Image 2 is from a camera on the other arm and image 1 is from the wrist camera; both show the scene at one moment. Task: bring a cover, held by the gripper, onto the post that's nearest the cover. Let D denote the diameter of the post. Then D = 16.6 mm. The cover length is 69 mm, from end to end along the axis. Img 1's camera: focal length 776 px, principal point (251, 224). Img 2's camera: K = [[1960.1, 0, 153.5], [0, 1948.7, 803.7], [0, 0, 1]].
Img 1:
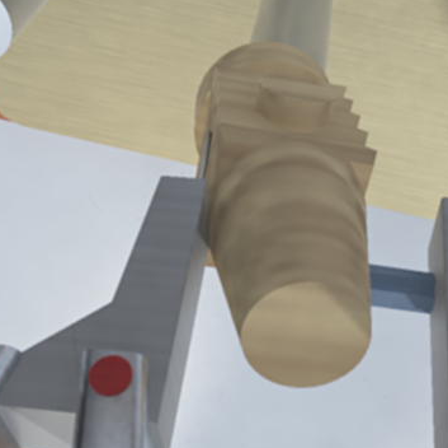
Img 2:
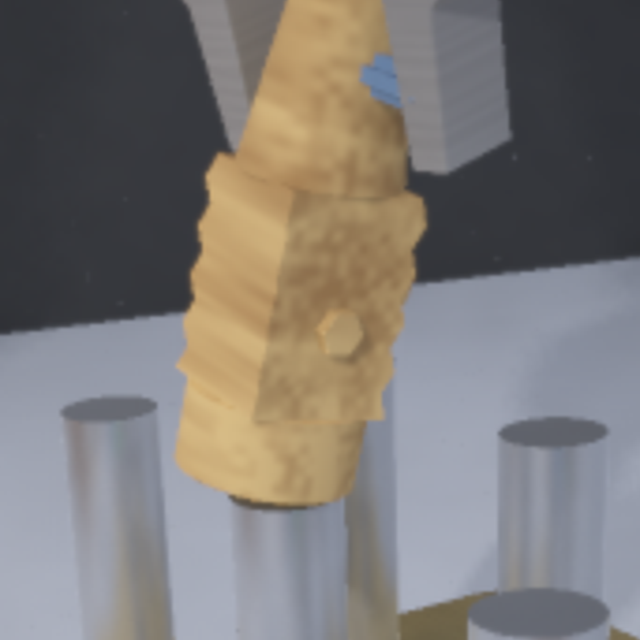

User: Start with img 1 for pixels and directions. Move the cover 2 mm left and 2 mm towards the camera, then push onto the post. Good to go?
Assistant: No. That move goes the wrong way. Tilt the cover's back end 8.1° left and 10.4° away from the camera, pivoting on its leading end. Shift the cover 2 mm right and 2 mm towards the camera. Then guide it straight on.
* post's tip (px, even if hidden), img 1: (280, 94)
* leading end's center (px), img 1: (264, 109)
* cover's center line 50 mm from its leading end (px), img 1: (289, 246)
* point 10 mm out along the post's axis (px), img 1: (275, 121)
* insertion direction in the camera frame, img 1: [0.12, -0.61, 0.78]
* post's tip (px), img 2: (286, 493)
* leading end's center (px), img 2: (263, 472)
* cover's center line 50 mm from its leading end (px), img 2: (331, 114)
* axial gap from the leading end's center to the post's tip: 3 mm
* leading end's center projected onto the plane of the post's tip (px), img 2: (264, 492)
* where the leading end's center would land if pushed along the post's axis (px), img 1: (266, 101)
